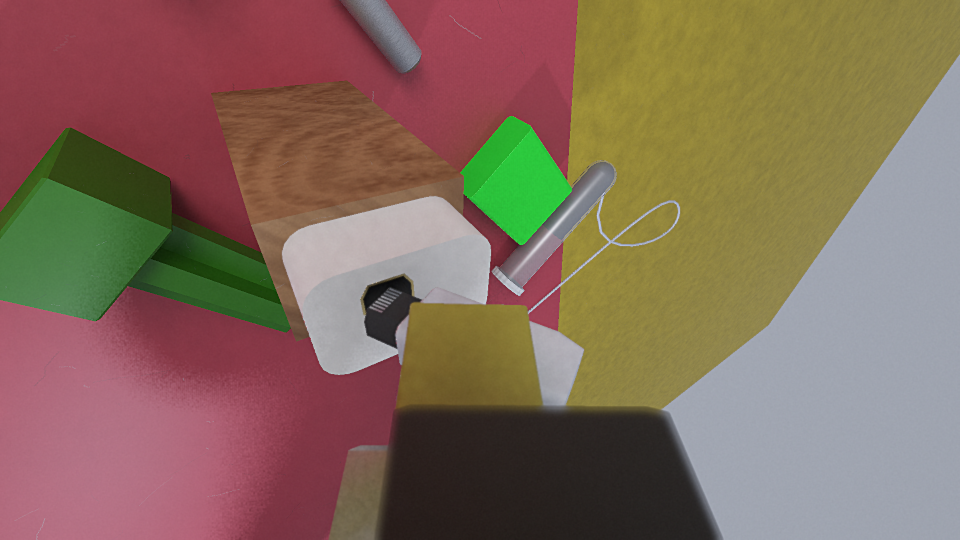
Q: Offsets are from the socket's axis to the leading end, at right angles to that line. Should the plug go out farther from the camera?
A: Yes

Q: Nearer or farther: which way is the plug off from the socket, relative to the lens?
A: Nearer

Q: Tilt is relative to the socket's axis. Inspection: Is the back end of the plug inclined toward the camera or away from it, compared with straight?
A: The back end is inclined 8° away from the camera.

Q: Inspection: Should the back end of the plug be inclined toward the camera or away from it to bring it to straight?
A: The back end should be inclined 8° toward the camera.

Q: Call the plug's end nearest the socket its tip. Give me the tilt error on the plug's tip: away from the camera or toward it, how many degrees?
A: Toward the camera, 8°

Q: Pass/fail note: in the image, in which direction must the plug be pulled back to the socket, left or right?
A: Right

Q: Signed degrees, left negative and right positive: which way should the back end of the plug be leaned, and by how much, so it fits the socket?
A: -31°

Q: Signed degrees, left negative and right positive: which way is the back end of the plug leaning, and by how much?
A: +31°
